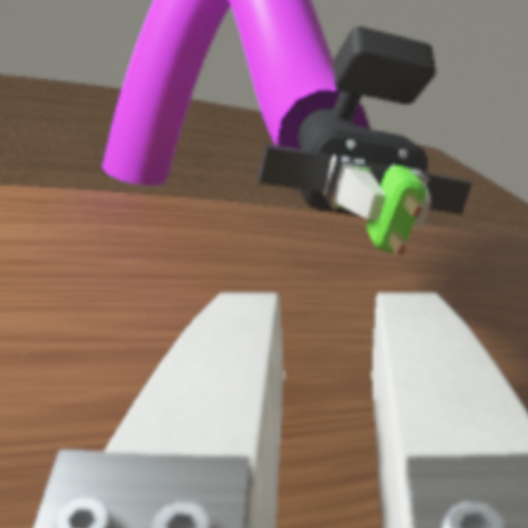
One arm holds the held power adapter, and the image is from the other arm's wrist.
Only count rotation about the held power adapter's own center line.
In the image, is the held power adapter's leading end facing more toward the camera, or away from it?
toward
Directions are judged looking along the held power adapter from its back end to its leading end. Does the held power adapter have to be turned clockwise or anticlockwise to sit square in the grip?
clockwise
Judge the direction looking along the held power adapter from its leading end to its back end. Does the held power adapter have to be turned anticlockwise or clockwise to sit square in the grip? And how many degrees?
anticlockwise, 5°
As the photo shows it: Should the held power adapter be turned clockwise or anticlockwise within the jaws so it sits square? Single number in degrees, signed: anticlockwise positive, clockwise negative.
+5
